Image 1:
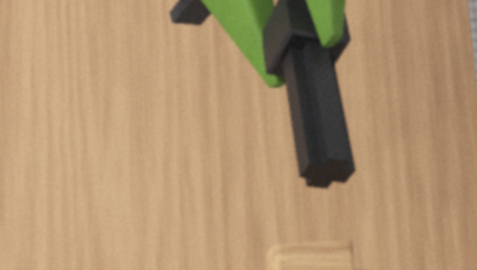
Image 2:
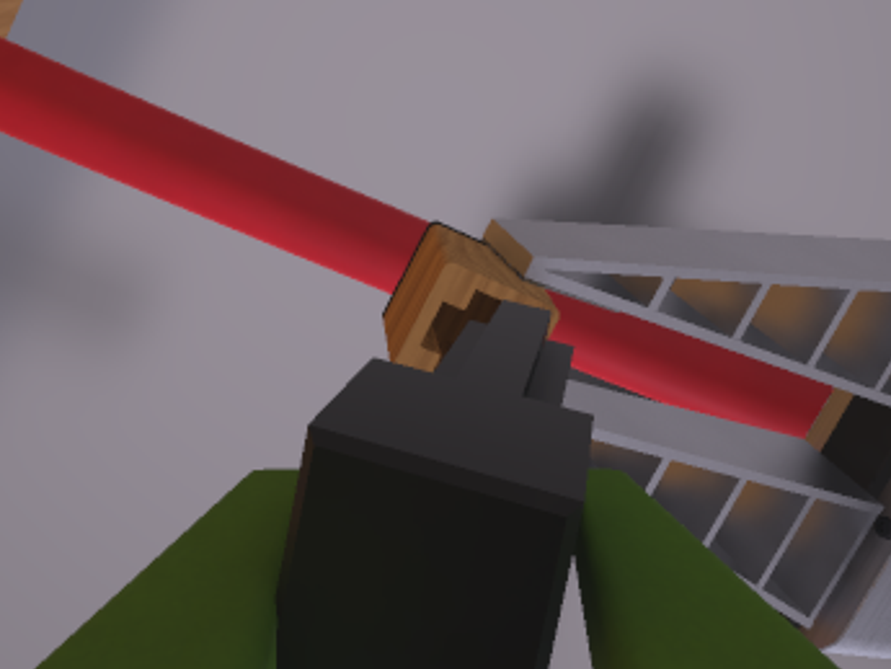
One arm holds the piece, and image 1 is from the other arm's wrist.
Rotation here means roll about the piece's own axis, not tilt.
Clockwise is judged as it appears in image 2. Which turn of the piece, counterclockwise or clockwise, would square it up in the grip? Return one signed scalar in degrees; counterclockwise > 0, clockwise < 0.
11

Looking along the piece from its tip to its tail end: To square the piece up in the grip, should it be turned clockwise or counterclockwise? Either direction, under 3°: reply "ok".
Clockwise

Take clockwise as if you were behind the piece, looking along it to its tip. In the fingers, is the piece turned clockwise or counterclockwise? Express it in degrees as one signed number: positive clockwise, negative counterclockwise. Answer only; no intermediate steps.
11

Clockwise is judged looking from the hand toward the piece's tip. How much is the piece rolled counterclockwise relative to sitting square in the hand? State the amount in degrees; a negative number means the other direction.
-11
